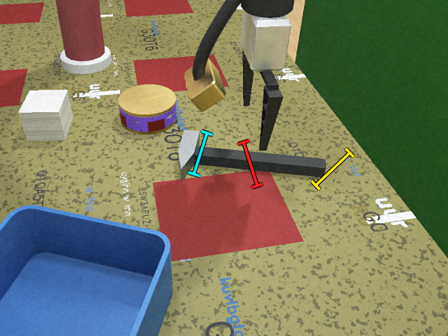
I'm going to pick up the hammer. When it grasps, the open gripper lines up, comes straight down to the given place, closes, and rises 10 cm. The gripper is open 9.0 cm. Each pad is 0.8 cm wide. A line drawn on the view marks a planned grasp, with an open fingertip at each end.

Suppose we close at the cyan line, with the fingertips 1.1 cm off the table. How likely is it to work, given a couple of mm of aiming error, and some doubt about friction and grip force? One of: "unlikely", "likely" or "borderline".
likely
